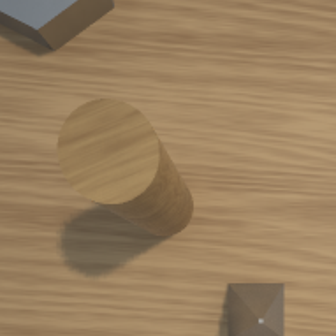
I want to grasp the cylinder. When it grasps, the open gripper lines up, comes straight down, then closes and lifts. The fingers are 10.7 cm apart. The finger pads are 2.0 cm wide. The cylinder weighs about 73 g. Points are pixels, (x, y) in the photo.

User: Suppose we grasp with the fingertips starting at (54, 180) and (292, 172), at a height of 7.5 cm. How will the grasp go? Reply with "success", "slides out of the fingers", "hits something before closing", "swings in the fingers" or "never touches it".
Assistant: success
